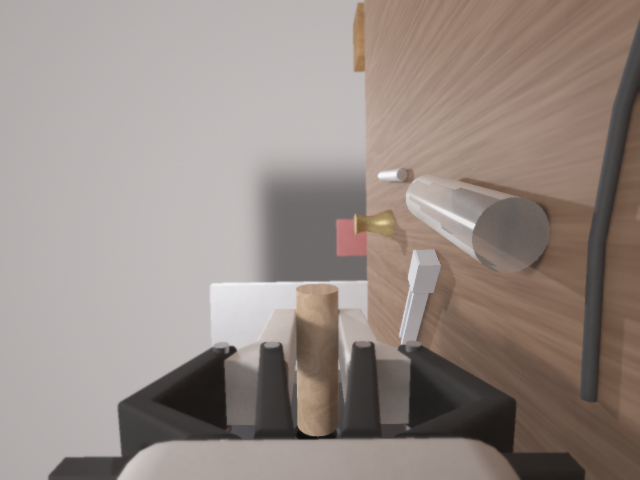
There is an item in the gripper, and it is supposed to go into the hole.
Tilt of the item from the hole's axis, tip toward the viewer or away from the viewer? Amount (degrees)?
7° away
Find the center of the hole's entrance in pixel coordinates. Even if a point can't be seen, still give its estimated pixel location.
[316, 430]
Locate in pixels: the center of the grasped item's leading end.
[317, 423]
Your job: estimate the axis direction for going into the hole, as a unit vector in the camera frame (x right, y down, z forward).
[0.02, 1.00, 0.02]
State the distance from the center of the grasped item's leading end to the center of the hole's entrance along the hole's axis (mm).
4
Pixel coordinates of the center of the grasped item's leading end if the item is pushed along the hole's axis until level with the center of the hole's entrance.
[318, 432]
